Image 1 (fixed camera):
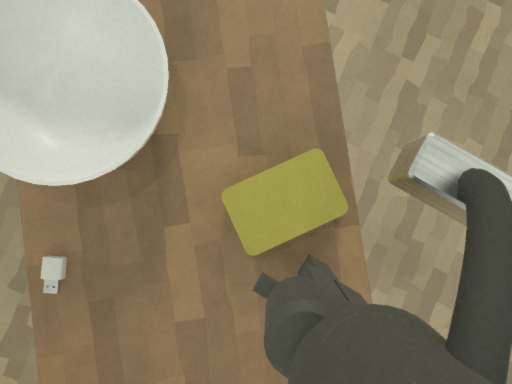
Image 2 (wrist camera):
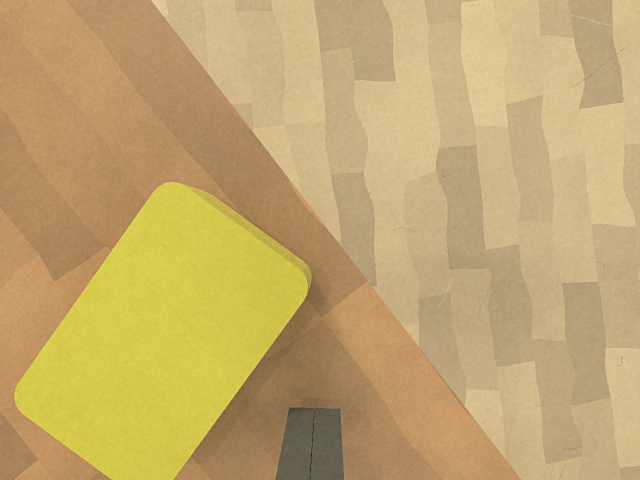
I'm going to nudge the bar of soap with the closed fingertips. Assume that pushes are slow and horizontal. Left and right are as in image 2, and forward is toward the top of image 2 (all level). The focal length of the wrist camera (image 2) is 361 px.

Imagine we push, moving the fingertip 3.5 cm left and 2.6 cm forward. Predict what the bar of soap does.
It slides along with almost no turn.

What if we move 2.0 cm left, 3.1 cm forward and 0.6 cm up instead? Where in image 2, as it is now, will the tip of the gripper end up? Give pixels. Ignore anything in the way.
(255, 349)

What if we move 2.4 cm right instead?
(382, 432)
